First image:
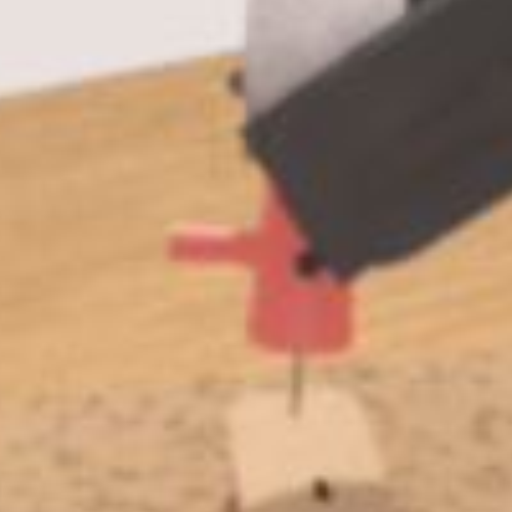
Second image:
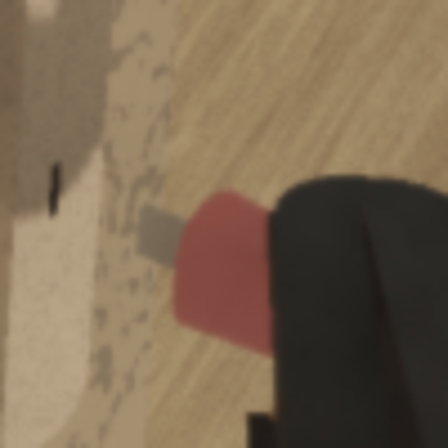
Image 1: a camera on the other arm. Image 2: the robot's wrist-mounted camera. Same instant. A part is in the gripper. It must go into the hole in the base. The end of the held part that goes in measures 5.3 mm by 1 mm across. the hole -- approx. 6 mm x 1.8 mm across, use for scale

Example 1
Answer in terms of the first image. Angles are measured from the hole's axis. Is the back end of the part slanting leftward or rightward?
It slants rightward.
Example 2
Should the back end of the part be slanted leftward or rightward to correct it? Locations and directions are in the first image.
It should be slanted leftward.
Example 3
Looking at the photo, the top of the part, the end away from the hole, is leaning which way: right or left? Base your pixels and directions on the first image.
right
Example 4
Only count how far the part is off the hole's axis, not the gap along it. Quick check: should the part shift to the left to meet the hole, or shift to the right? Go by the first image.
It should shift to the right.
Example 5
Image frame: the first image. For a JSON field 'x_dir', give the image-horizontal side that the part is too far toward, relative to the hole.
left
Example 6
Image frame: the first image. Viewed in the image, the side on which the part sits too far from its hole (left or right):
Left
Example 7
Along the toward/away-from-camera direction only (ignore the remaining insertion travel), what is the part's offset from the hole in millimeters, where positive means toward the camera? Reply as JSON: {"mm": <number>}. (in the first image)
{"mm": -2}
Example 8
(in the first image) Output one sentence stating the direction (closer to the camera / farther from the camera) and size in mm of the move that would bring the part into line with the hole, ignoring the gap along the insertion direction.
Move it 2 mm closer to the camera.
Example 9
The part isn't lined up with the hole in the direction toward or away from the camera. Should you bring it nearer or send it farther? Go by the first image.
Nearer
